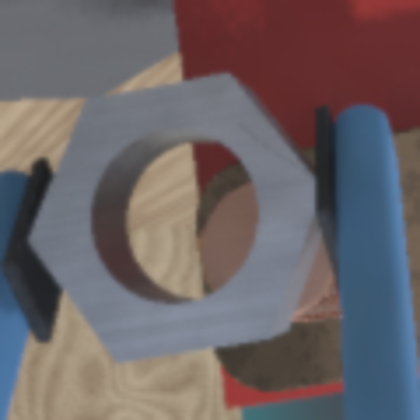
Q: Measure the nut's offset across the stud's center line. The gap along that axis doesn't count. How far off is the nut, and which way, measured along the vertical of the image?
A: 3.8 mm toward the top

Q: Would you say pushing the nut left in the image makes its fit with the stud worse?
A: Yes

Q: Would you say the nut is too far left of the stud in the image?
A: Yes

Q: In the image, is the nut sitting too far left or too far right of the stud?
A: Left
